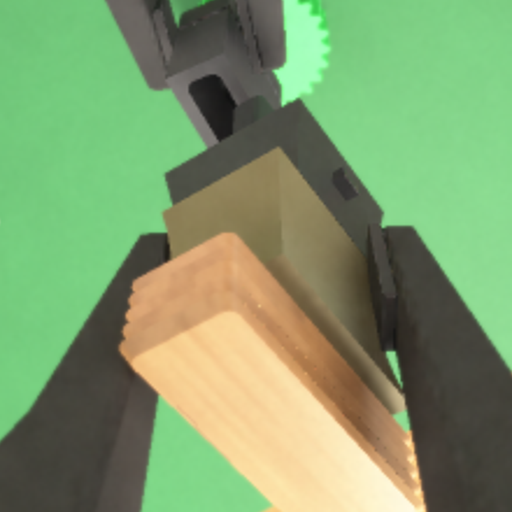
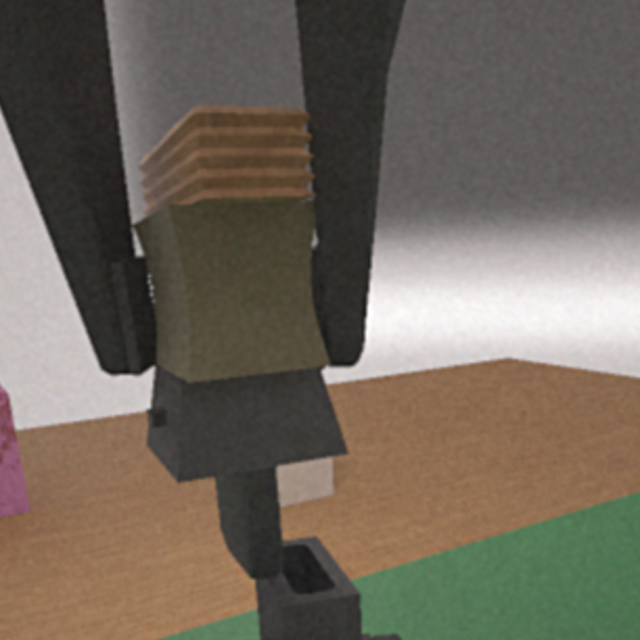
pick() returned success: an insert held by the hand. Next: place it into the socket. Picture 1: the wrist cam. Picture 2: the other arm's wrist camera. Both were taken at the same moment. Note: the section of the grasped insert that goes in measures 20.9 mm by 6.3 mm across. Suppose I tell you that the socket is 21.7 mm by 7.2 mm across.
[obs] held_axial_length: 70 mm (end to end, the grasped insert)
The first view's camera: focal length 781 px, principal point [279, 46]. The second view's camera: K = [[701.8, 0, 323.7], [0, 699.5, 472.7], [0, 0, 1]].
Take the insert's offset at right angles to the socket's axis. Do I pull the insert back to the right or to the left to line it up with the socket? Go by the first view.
left

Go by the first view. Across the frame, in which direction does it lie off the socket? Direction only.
right

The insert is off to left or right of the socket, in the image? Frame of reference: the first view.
Right

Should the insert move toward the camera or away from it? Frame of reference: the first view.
toward

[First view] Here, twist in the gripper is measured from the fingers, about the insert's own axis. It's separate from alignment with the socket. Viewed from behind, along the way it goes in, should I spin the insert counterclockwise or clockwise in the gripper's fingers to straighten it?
clockwise

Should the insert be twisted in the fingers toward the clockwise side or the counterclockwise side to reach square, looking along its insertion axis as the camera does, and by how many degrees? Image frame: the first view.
the clockwise side, 31 degrees

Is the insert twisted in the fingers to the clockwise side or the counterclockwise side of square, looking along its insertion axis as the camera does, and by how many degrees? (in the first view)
the counterclockwise side, 31 degrees

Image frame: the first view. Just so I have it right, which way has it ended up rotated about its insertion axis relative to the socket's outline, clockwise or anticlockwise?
Anticlockwise

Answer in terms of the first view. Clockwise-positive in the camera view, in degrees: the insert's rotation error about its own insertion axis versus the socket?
-7°
